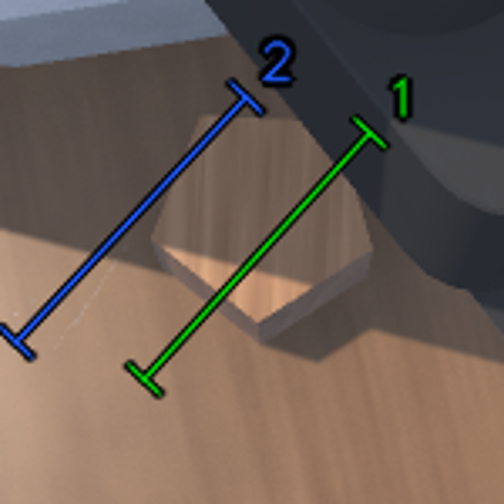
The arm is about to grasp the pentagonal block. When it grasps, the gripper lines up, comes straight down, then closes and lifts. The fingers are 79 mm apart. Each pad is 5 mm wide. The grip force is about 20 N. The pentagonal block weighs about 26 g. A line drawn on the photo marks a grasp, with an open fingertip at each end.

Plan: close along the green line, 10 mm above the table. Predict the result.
It's held firmly, and lifts cleanly.
